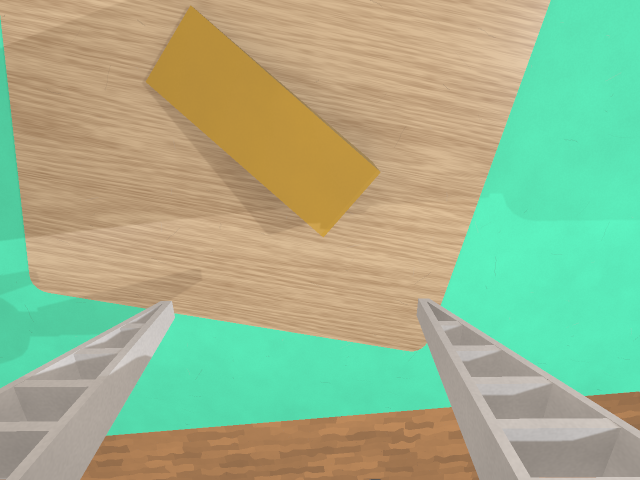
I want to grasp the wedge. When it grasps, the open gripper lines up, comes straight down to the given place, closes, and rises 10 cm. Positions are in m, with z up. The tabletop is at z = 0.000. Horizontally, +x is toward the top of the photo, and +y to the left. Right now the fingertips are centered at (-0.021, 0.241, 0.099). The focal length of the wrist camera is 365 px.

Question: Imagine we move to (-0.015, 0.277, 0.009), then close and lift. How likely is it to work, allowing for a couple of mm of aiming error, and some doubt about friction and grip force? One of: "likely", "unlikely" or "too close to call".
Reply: unlikely

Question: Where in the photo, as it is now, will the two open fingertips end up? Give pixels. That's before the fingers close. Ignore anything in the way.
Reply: (168, 213) and (314, 212)
